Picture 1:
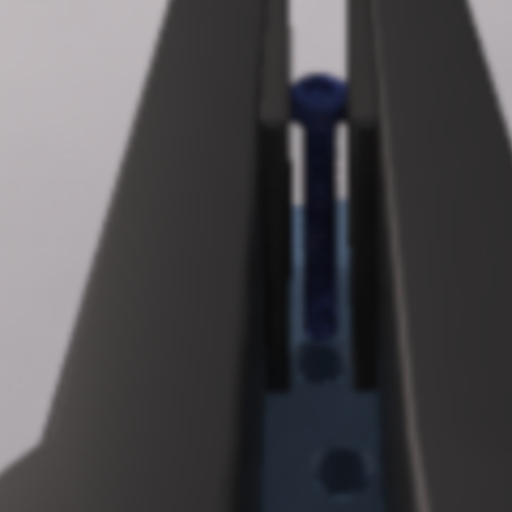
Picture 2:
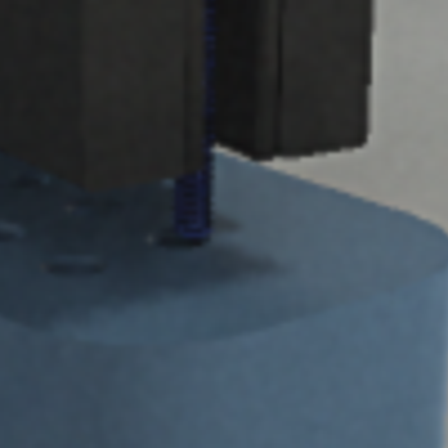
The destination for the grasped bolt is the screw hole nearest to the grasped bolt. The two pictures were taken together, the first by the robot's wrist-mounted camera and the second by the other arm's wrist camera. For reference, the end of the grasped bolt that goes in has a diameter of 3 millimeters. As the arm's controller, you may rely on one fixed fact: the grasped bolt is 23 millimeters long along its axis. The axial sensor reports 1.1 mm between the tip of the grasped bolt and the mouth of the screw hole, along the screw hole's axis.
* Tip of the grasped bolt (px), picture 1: x=321, y=328
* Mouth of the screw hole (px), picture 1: x=320, y=359
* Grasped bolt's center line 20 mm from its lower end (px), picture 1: x=319, y=117
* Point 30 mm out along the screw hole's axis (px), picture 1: x=317, y=30
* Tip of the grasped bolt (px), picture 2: x=192, y=231
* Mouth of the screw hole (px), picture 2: x=178, y=238
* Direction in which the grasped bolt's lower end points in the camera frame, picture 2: [-0.02, 0.91, 0.41]
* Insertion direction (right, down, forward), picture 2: [-0.02, 0.91, 0.41]
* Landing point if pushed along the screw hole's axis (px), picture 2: x=192, y=245
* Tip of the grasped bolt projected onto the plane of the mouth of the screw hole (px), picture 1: x=321, y=339

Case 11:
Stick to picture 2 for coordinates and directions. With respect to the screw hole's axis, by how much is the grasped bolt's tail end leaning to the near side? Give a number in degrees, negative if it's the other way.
0

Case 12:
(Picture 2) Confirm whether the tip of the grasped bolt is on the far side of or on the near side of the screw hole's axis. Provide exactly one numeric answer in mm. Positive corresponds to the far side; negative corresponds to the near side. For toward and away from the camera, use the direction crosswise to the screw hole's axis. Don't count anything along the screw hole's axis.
-2

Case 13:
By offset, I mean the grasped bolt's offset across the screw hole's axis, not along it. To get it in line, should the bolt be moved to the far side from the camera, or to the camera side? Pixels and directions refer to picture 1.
To the camera side, 2 mm.

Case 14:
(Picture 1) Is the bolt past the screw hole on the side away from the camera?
Yes
